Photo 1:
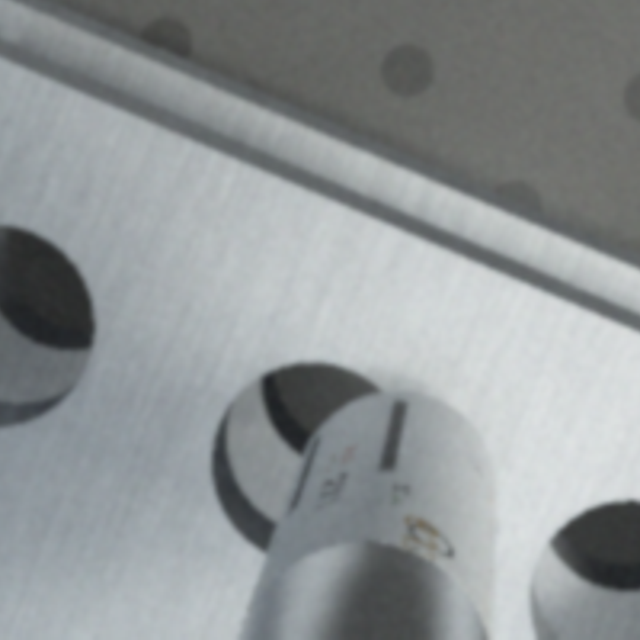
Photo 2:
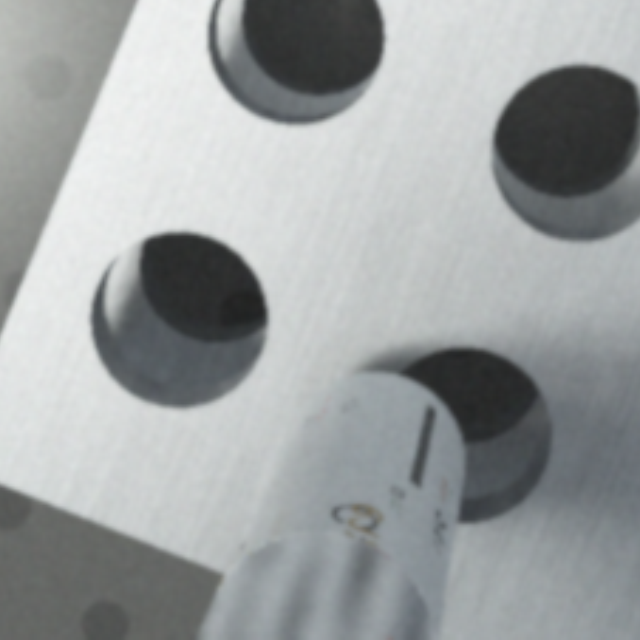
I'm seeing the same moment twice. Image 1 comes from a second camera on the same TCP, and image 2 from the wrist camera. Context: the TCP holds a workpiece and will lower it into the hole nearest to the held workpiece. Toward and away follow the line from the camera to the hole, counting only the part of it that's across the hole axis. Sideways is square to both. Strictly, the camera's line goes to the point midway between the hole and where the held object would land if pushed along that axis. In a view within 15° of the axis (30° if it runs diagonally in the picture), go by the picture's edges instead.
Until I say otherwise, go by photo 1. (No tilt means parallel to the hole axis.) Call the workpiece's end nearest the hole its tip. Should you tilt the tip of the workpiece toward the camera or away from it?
toward

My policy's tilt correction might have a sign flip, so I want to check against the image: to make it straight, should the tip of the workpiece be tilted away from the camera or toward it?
The tip should be tilted toward the camera.

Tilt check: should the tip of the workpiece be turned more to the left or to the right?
right

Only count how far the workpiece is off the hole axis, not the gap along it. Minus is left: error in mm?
10 mm

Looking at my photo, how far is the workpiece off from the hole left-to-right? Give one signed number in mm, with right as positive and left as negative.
+10 mm

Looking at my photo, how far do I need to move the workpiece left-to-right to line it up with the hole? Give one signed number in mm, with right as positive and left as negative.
-10 mm
